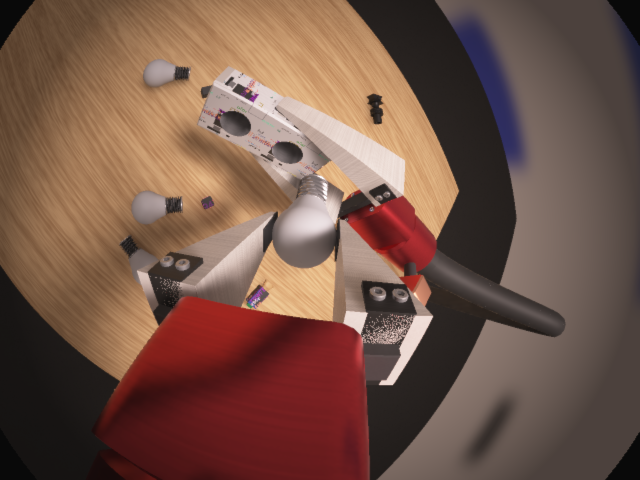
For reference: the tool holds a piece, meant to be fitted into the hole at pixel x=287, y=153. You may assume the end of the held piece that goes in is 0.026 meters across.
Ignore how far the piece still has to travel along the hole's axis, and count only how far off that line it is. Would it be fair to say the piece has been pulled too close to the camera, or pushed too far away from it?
pushed
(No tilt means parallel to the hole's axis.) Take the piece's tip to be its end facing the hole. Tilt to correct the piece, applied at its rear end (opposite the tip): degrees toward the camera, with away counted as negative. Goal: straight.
-8.3°
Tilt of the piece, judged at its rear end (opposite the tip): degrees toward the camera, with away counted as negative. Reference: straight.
8.3°
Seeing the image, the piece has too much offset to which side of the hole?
The right
